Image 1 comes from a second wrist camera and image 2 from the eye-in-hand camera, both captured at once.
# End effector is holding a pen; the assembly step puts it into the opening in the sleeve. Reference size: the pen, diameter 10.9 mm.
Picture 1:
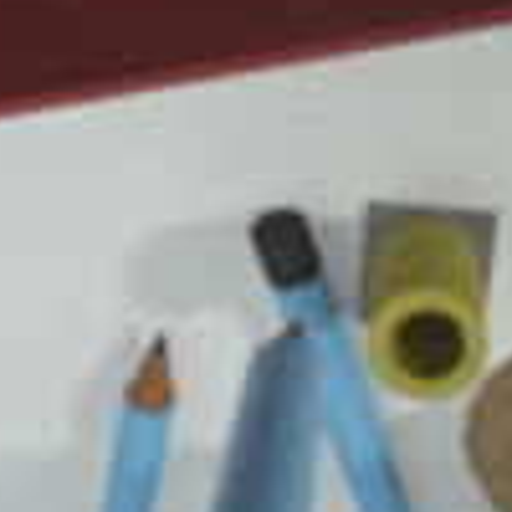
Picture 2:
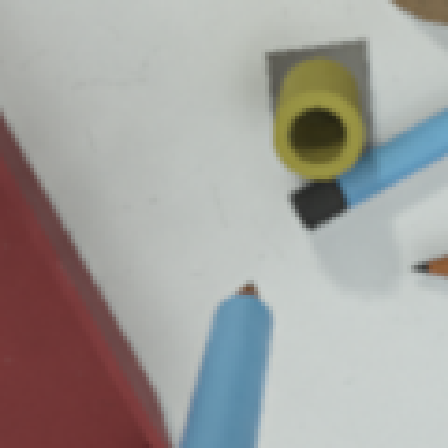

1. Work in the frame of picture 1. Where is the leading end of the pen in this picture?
(296, 323)
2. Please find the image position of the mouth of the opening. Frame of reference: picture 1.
(428, 345)
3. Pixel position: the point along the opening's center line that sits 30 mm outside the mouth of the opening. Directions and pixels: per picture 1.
(430, 431)
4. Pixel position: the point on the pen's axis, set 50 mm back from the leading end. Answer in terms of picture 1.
(261, 507)
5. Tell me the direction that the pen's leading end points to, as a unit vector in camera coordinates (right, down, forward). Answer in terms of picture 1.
[0.00, -0.28, 0.96]
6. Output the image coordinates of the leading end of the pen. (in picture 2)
(250, 283)
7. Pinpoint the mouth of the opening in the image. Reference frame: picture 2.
(317, 136)
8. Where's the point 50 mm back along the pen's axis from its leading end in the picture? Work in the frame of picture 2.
(223, 420)
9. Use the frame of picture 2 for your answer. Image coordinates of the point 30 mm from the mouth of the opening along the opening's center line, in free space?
(315, 179)
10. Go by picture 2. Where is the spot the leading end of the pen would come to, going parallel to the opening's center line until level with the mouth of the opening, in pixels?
(260, 230)
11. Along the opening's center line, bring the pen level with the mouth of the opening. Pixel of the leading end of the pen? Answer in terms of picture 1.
(310, 251)
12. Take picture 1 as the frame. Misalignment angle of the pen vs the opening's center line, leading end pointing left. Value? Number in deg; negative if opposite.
0
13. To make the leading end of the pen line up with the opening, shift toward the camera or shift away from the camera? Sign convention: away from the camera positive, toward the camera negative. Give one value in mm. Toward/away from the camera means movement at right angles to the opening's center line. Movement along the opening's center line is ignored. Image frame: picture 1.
14.8
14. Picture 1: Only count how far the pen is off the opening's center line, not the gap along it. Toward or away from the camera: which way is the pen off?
Toward the camera
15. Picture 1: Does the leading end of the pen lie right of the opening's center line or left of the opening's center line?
Left
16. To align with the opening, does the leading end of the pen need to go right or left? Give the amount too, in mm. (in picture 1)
Right, 20.0 mm
